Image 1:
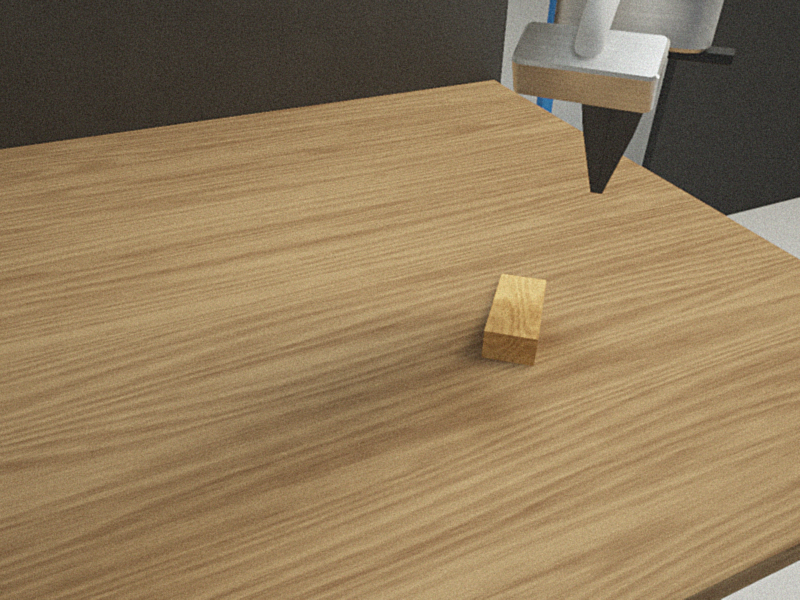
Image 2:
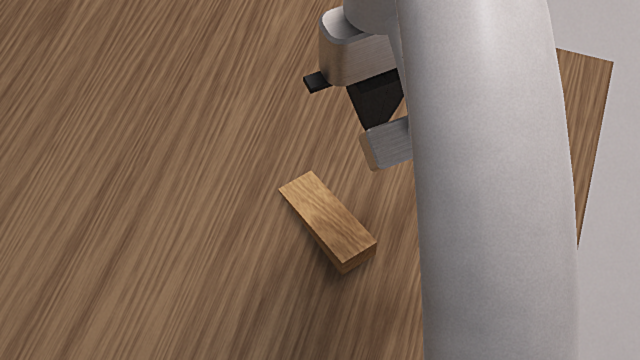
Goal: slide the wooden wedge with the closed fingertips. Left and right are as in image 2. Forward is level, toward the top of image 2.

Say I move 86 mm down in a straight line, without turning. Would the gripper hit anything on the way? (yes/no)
no
